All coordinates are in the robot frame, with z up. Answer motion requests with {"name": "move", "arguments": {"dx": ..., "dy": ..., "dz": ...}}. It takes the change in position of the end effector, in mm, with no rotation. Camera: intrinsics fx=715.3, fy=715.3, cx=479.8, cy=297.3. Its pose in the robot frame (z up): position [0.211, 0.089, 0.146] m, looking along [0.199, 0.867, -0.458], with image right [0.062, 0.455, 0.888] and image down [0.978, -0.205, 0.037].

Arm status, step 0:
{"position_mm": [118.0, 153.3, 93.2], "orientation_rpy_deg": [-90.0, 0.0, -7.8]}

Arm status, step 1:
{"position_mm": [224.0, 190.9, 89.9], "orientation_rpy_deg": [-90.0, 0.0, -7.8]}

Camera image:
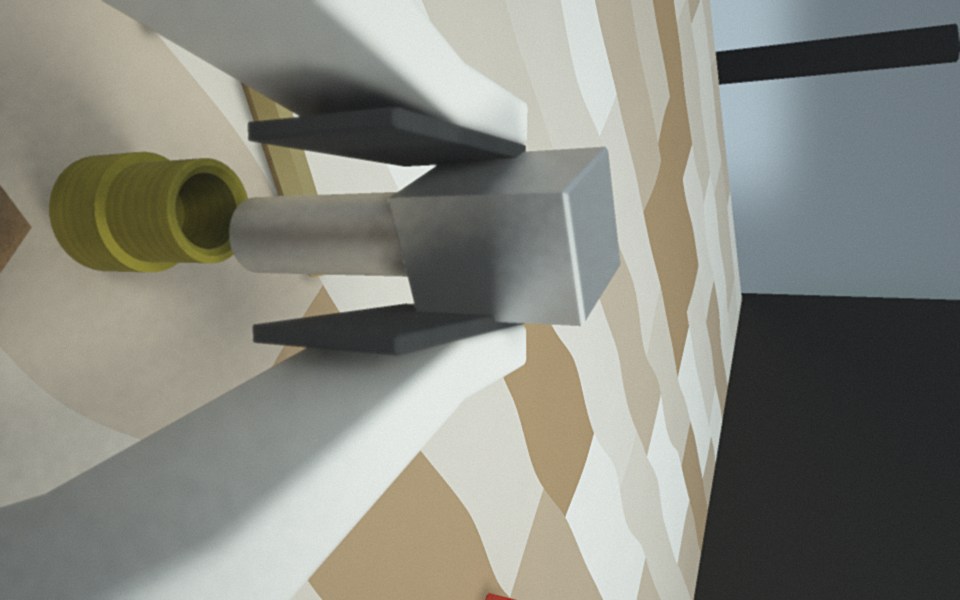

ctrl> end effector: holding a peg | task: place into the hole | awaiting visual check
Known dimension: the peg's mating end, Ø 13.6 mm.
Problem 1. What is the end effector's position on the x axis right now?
224.0

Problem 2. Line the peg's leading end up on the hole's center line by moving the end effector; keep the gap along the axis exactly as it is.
{"name": "move", "arguments": {"dx": -4.7, "dy": -2.1, "dz": 0.0}}

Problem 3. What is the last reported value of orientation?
[-90.0, 0.0, -7.8]

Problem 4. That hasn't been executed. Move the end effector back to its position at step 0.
{"name": "move", "arguments": {"dx": -106.0, "dy": -37.6, "dz": 3.3}}
